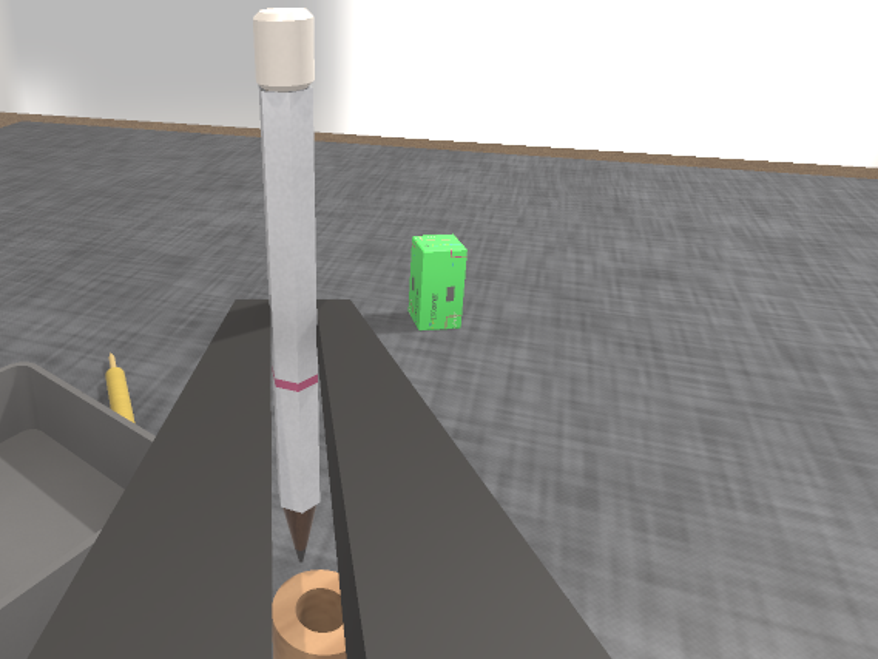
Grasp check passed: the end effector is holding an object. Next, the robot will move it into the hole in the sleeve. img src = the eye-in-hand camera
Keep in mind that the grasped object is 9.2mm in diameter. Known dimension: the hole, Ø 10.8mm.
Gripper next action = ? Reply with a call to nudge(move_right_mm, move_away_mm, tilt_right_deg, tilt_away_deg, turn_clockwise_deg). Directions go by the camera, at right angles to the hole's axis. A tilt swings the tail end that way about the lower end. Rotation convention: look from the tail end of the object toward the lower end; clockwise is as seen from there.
nudge(4.3, -9.6, 1, 3, 0)
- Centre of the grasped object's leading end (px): (301, 561)
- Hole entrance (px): (321, 609)
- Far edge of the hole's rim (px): (321, 588)
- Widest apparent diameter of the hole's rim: 53 px
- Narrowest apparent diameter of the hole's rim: 44 px
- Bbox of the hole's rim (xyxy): [295, 588, 348, 632]
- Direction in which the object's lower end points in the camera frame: [0.04, 0.91, 0.41]
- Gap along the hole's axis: 3 mm
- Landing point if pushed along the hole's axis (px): (301, 571)
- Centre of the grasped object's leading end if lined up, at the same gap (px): (321, 598)
